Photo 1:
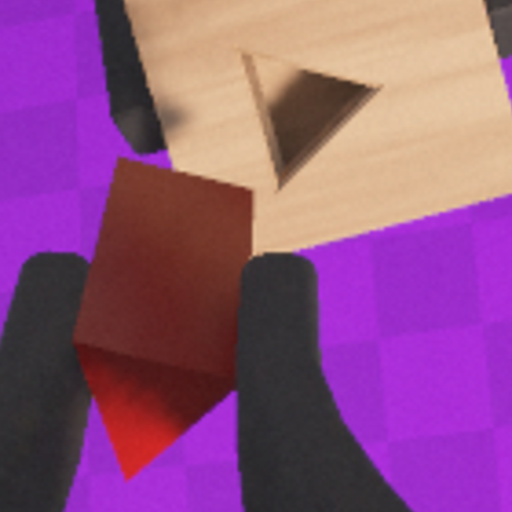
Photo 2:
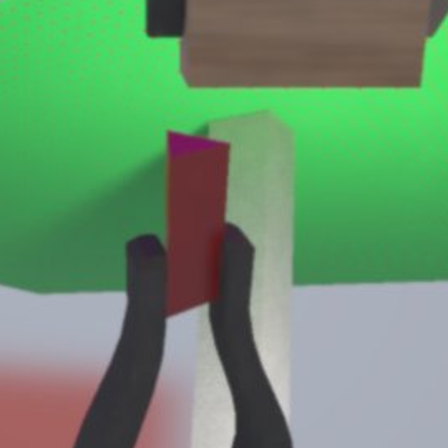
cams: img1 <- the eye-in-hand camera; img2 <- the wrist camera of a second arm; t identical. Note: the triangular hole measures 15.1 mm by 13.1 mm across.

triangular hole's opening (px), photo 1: [297, 109]
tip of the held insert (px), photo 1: [176, 208]
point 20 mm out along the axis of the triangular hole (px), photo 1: [284, 141]
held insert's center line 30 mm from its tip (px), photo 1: [154, 355]
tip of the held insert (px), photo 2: [188, 143]
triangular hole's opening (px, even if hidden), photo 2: [263, 79]
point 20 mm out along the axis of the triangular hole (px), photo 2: [258, 184]
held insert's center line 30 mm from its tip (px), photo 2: [184, 269]
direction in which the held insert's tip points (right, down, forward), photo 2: [0.00, -0.87, -0.49]
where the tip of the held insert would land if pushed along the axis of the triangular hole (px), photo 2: [189, 76]
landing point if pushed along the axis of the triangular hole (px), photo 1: [192, 183]

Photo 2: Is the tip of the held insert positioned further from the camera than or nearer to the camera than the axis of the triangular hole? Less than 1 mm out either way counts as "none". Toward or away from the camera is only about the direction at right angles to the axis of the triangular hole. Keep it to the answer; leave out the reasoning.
further

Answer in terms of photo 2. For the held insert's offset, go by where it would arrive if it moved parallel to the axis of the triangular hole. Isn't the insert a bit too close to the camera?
No

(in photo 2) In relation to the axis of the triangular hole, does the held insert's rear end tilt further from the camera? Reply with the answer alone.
yes

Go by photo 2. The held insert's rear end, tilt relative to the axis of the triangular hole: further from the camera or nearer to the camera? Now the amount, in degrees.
further, 13°

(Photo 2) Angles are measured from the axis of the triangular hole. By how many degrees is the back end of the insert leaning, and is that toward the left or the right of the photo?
2°, toward the left.

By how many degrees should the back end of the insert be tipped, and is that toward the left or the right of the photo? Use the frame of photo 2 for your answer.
2°, toward the right.
